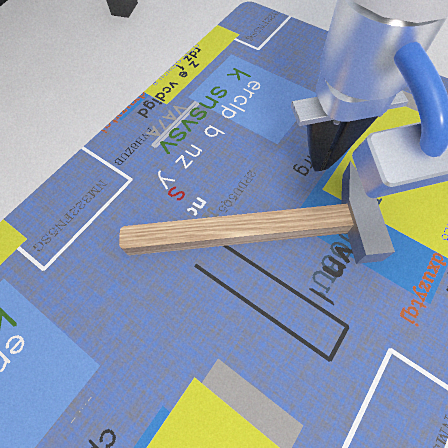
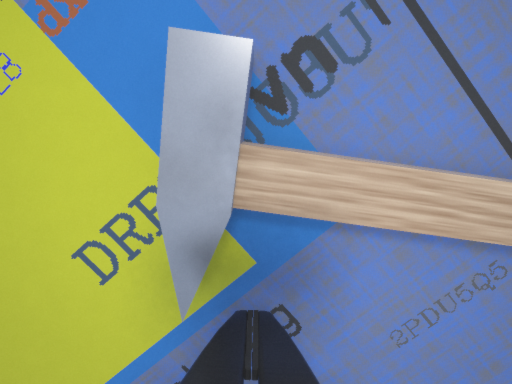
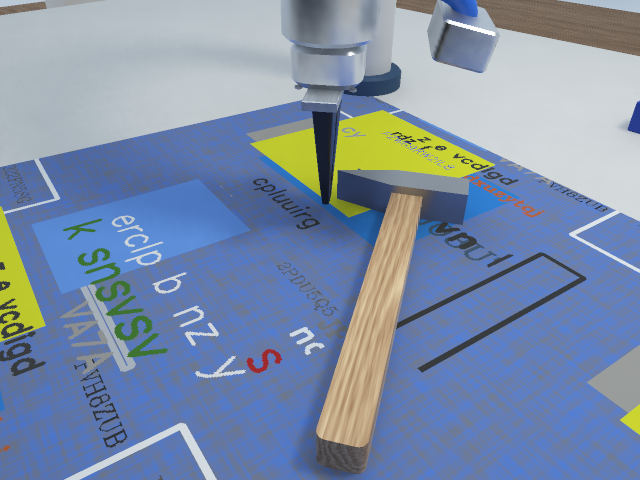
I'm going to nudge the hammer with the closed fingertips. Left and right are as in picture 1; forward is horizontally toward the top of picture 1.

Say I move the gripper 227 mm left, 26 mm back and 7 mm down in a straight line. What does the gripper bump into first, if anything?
Nothing
